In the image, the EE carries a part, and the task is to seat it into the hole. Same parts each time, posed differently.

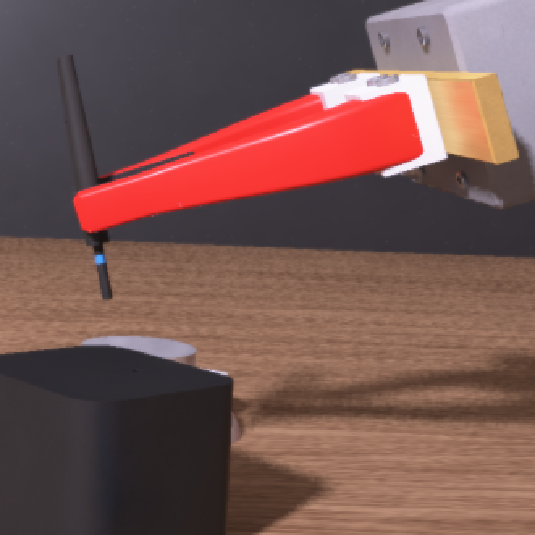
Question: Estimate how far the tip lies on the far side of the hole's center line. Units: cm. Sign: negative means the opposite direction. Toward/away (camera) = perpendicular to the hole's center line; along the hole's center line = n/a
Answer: 2.9
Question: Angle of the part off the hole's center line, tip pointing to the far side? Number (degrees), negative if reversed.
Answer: -3
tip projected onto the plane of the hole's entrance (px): [105, 346]
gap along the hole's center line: 1.3 cm

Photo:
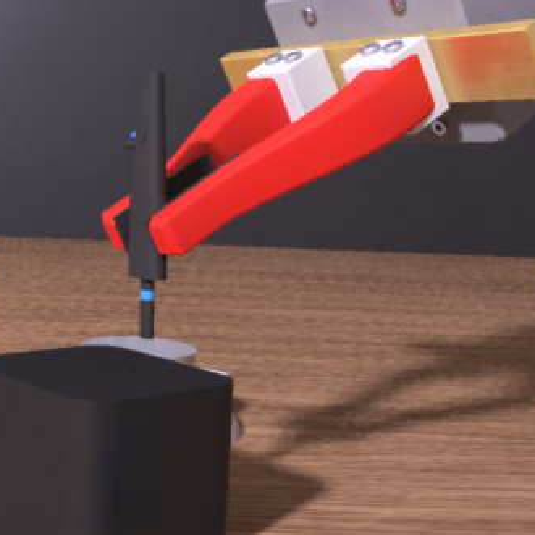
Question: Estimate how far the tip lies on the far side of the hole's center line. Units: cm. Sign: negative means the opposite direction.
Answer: 0.8
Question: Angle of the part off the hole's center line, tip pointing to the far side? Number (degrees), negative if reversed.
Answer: -2
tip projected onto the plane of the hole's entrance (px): [145, 364]
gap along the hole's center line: 0.7 cm

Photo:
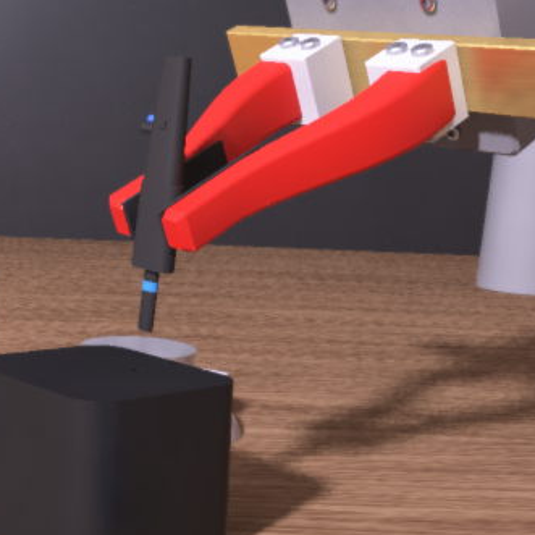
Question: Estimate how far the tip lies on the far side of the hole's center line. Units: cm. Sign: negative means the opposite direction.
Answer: -0.1
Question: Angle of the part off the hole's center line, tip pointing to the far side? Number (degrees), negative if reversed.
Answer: 2
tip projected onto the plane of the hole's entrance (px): [143, 372]
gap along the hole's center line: 1.0 cm

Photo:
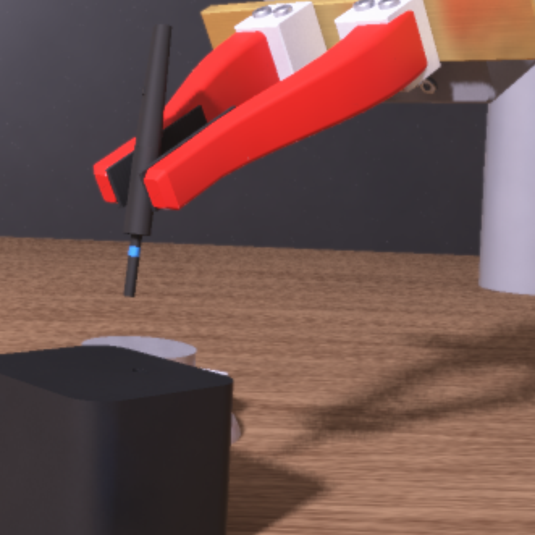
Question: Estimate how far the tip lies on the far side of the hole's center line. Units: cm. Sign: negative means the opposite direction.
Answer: -0.3
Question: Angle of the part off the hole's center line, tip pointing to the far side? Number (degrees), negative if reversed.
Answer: -7
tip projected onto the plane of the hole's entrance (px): [125, 372]
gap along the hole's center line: 1.8 cm

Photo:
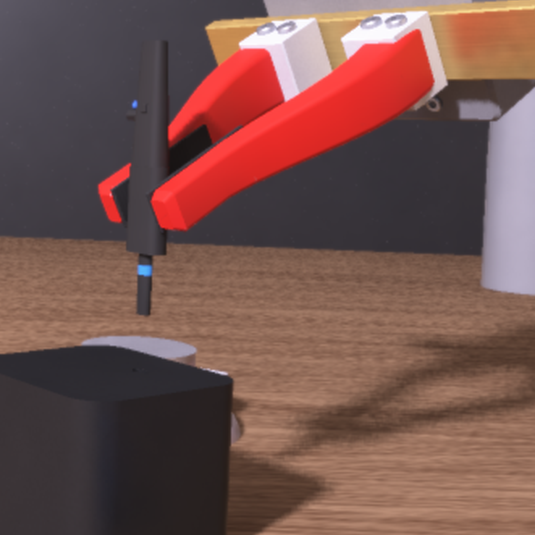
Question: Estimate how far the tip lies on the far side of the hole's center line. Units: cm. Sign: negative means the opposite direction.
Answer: 0.0
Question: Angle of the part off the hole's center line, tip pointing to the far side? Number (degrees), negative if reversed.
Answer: 0
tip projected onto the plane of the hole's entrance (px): [140, 370]
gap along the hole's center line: 1.4 cm

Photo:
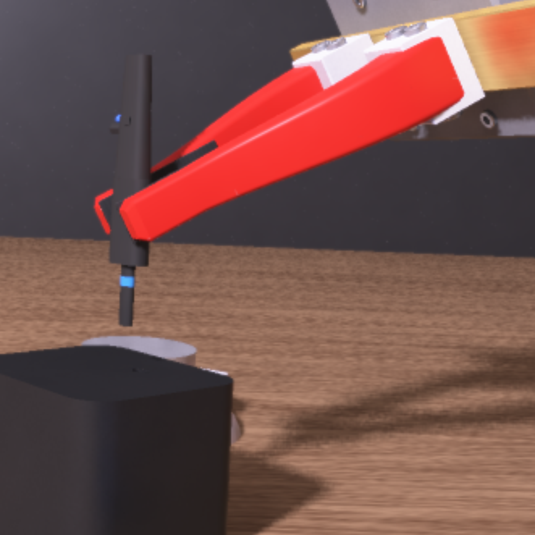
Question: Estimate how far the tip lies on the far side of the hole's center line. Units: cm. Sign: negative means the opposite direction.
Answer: 0.2
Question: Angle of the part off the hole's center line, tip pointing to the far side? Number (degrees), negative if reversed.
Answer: -2
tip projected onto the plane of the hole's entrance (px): [123, 368]
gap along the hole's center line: 1.1 cm

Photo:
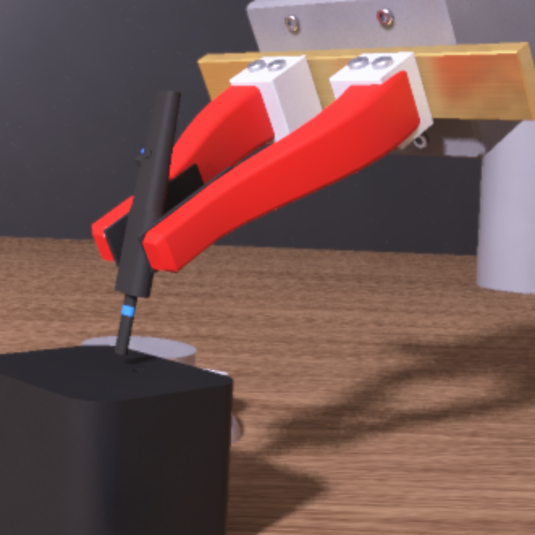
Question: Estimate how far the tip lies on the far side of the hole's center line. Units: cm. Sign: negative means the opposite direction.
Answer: 0.5
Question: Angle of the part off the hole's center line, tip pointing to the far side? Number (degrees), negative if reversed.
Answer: -4
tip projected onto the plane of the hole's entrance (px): [120, 365]
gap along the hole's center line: 0.3 cm

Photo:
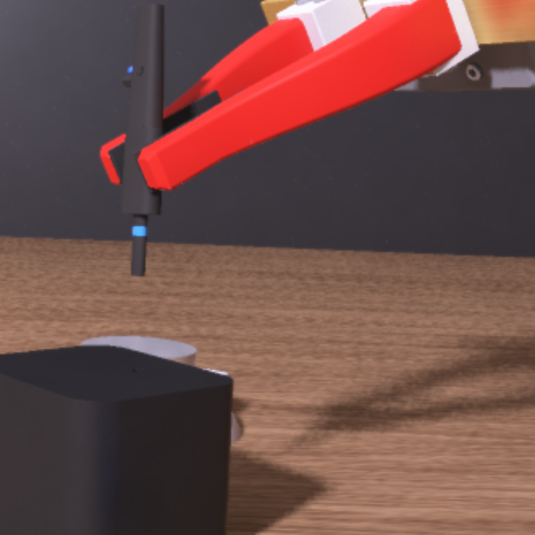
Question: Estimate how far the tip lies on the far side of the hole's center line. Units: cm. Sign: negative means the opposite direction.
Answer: 0.0
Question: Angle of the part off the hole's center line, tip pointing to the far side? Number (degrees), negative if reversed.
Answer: -4
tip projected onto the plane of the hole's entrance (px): [133, 370]
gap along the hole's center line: 2.3 cm
